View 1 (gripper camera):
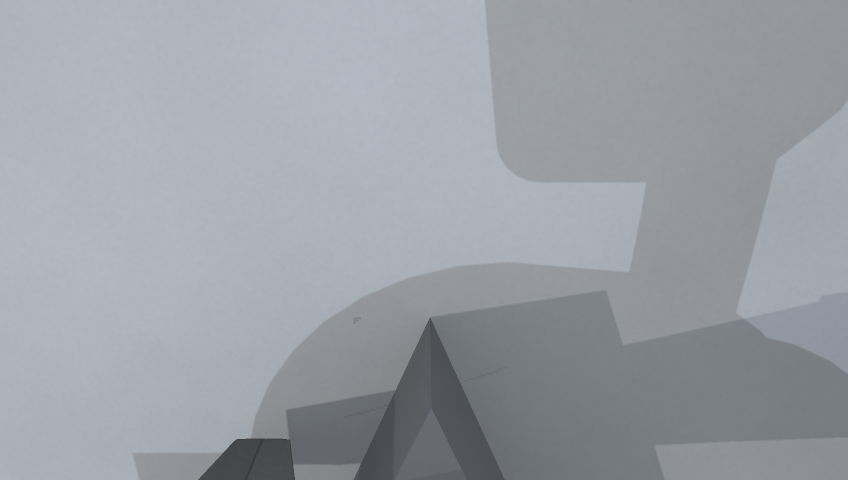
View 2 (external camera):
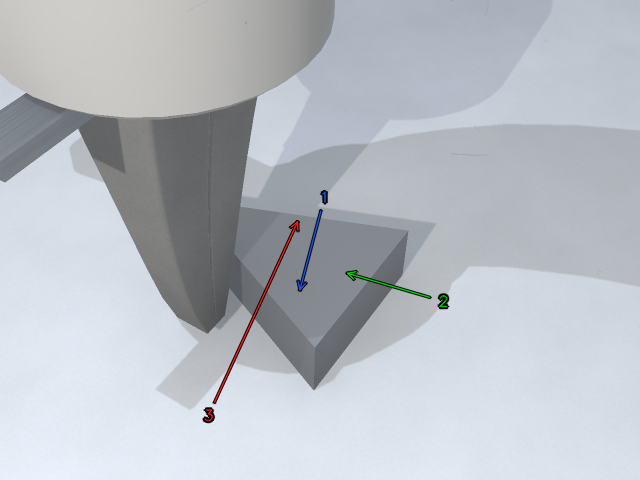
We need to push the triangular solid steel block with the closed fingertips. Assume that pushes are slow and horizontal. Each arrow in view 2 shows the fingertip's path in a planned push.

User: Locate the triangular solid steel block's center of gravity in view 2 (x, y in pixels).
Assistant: (301, 277)
